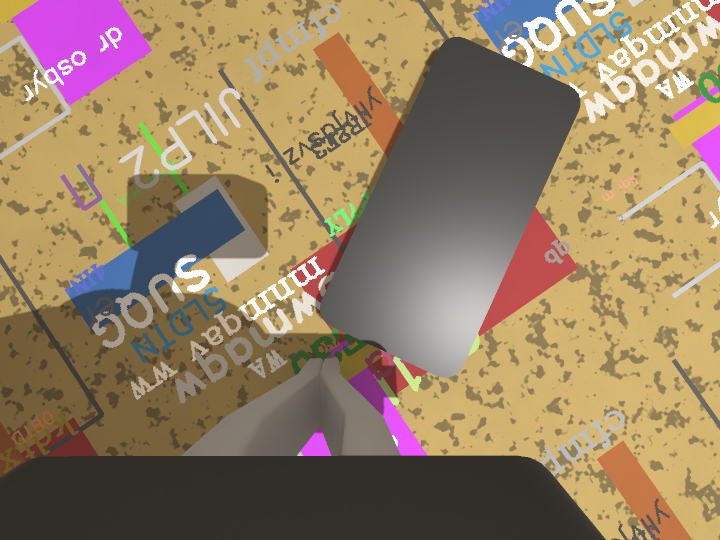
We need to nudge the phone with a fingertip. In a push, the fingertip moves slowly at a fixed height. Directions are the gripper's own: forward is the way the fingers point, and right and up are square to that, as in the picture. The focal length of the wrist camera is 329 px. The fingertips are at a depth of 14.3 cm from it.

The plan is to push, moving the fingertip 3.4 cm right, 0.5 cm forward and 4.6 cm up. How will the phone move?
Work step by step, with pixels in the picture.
The push goes from (324, 383) to (400, 276).
In the picture, it goes mostly up.
The center of mass is at (448, 206).
The push's line passes through the center of mass.
Pushing up, through the center of mass, slides it with almost no turn.
Answer: It slides along with almost no turn.

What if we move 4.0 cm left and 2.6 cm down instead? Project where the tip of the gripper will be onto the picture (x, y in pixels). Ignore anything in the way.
(233, 440)

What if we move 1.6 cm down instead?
(324, 418)

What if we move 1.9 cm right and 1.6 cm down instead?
(368, 418)
